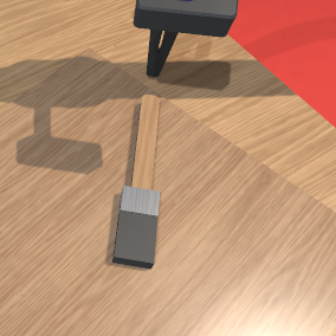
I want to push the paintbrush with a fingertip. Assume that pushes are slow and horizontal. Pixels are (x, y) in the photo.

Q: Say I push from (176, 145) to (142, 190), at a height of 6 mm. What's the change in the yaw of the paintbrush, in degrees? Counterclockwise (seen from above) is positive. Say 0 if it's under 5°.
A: 0
